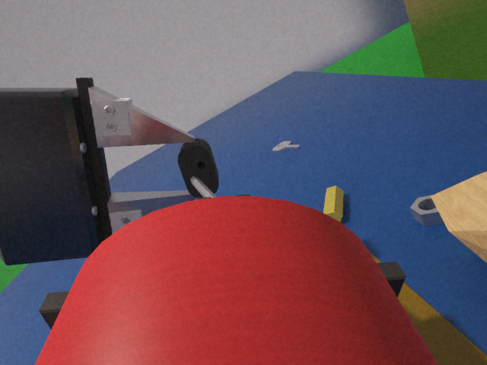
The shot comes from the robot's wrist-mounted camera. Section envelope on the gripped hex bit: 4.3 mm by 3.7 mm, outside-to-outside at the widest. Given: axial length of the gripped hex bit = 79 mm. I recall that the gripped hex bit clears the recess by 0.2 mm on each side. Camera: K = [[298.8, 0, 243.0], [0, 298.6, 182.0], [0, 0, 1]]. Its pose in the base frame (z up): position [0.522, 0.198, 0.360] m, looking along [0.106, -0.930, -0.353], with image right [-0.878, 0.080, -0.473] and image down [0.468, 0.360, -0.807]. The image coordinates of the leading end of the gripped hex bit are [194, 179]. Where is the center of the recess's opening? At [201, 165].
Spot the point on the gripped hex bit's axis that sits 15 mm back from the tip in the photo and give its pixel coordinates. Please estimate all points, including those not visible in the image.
[202, 188]

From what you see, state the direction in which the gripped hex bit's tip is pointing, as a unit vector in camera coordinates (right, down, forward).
[-0.40, -0.29, 0.87]

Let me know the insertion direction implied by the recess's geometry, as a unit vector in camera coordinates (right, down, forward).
[-0.09, -0.37, 0.92]

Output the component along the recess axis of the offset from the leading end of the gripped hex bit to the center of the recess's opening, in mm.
10

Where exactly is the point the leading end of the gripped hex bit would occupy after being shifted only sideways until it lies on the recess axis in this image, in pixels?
[200, 171]

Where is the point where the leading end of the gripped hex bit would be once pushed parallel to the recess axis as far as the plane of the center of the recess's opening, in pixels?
[195, 172]

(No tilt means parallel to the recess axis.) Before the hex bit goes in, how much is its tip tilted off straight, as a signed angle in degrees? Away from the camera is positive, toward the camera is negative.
+7°

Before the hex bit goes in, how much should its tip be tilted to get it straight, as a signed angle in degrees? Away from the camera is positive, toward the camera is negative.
-7°

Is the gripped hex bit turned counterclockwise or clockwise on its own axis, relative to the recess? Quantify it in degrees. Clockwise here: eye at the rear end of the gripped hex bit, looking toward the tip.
Hard to tell from this view: somewhere between 17° clockwise and 15° counterclockwise. A closer look or another angle would help.

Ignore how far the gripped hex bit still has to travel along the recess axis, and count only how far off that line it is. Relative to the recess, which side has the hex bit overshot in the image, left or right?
Left

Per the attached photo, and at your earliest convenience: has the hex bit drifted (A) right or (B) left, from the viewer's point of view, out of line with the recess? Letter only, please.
B

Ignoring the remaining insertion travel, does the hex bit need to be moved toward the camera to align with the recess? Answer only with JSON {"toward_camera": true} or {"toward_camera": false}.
{"toward_camera": true}

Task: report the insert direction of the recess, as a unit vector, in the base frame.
[0.00, -1.00, 0.02]

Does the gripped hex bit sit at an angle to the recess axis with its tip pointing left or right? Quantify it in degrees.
18° left

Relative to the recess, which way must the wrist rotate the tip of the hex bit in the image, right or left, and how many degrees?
Right, 18 degrees

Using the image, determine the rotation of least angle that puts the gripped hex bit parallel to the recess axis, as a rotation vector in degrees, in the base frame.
[6, 0, -18]

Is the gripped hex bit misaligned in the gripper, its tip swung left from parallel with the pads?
yes

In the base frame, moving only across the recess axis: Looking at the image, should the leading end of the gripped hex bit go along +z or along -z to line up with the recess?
+z

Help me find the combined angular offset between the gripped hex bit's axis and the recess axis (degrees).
19
